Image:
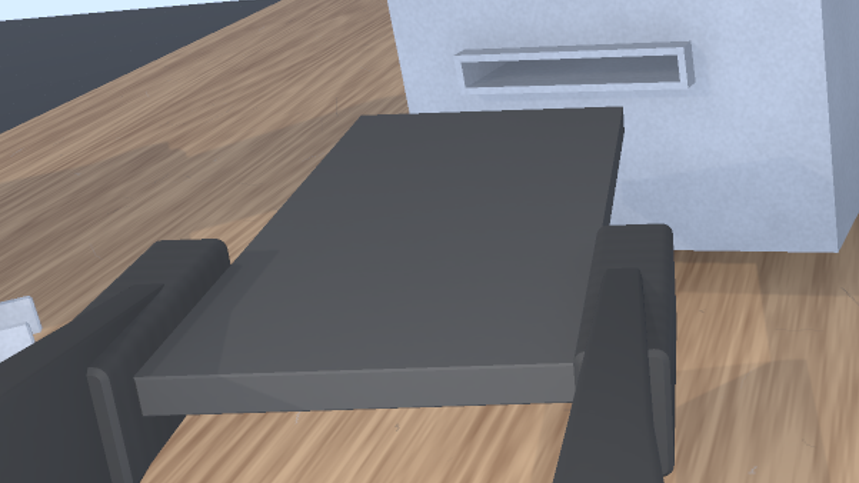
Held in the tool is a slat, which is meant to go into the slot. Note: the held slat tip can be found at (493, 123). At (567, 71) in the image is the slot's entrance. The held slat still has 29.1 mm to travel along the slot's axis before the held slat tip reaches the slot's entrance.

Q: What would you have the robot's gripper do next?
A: Swing the slat's rear end 17° left and 2° down in the image, pivoting on its tip. Roll it 4° counterclockwise, as seen from its rear end. Then push it straight in.
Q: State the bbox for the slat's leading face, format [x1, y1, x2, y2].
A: [361, 105, 624, 140]
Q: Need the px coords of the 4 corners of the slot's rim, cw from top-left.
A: (460, 62), (677, 54), (680, 81), (465, 87)
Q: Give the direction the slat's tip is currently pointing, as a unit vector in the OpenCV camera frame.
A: [0.00, -0.38, 0.92]
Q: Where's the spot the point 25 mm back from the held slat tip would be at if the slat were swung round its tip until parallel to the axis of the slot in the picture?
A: (411, 179)
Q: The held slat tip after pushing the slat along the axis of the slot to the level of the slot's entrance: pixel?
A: (568, 71)
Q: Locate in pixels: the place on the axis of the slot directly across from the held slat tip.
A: (493, 123)
